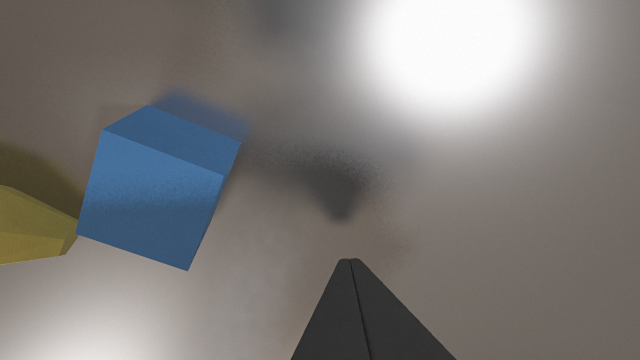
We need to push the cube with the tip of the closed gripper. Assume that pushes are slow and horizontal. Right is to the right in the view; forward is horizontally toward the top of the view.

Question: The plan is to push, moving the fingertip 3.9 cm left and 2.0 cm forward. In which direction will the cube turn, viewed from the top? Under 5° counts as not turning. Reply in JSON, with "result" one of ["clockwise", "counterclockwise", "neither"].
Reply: {"result": "neither"}
